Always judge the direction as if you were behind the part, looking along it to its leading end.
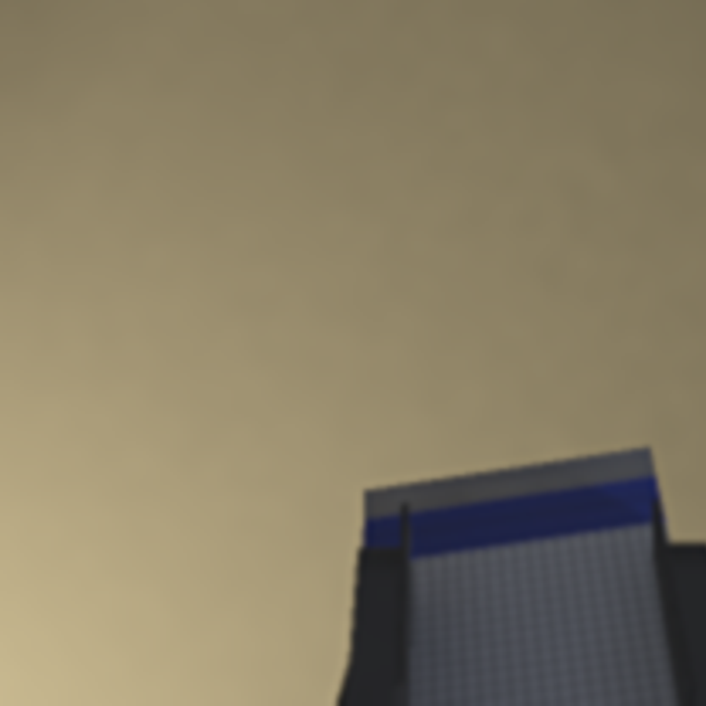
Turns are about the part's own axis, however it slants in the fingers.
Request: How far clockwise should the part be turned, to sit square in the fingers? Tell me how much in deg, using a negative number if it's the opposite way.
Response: 9
